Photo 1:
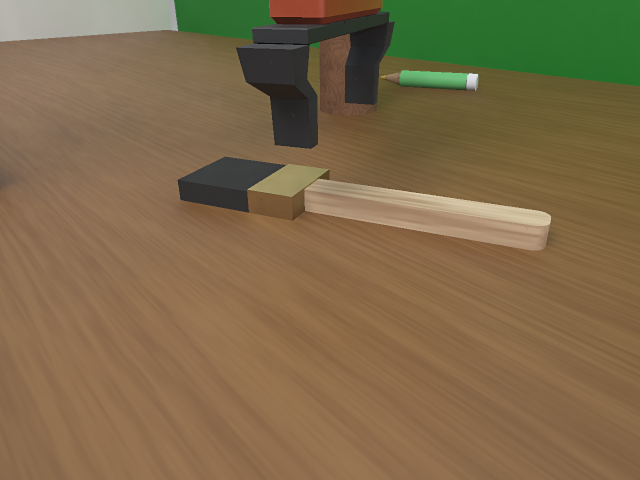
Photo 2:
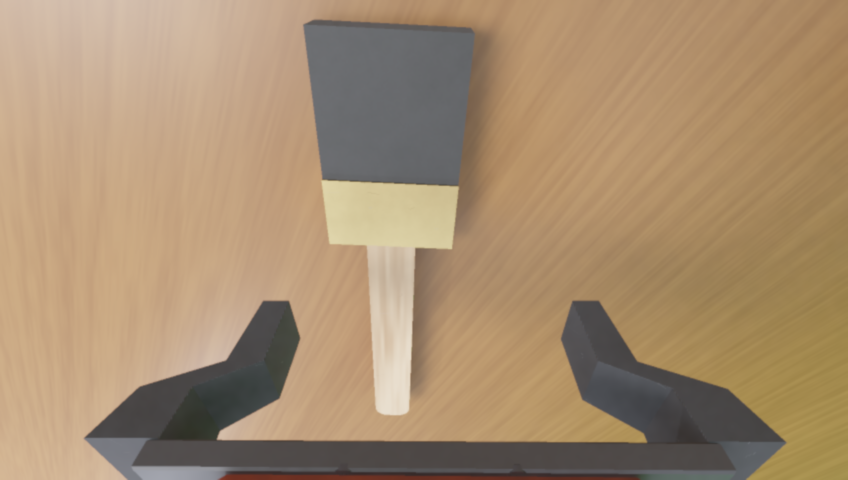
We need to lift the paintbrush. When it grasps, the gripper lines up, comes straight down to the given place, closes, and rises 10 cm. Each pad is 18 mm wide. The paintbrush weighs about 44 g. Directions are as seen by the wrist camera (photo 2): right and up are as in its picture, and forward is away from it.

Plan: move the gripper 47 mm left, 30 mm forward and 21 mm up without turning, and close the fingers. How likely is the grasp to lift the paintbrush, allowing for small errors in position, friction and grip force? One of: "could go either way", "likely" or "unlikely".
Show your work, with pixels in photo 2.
Open fingertips: [202, 251] and [418, 251]
Their height above the table: 7 mm
Way in: a finger hits the paintbrush at [438, 241].
Answer: unlikely
